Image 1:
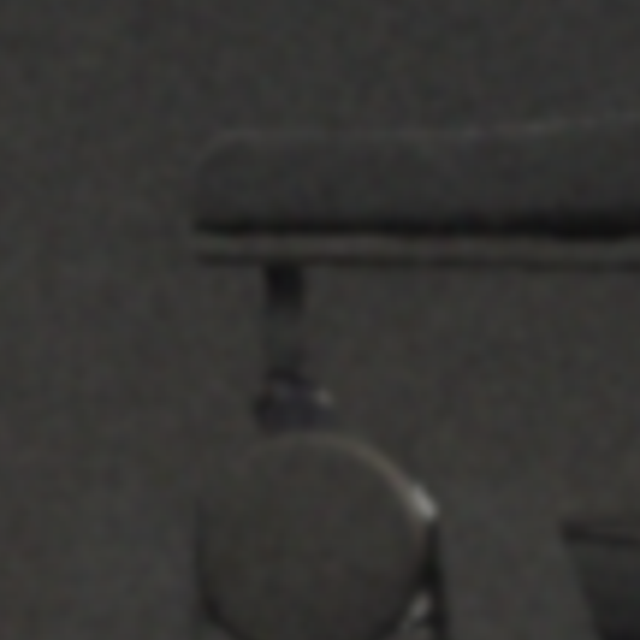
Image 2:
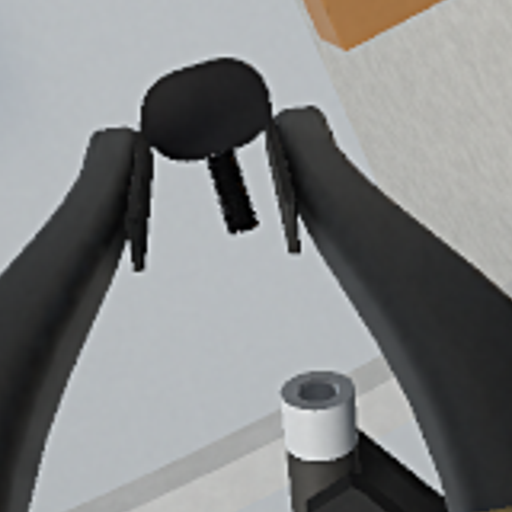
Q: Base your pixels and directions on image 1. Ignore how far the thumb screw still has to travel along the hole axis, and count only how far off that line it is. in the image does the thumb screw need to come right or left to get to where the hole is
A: right
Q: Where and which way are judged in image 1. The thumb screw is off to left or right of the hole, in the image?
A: Left
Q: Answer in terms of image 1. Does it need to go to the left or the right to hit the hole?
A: right
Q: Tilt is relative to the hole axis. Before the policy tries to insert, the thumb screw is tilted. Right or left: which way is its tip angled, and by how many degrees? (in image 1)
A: Right, 10 degrees
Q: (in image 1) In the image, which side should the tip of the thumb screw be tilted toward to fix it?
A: Left
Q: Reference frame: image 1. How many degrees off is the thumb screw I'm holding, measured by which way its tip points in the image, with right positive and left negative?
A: 10°
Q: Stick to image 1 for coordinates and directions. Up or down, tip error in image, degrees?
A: Down 11°
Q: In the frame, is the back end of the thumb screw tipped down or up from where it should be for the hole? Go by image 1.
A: up
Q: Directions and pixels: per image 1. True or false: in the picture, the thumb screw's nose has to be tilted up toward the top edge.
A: True
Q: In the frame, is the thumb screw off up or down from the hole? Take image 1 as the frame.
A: up
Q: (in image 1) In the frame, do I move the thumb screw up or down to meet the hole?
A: down
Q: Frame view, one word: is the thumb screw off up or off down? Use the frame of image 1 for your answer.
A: up
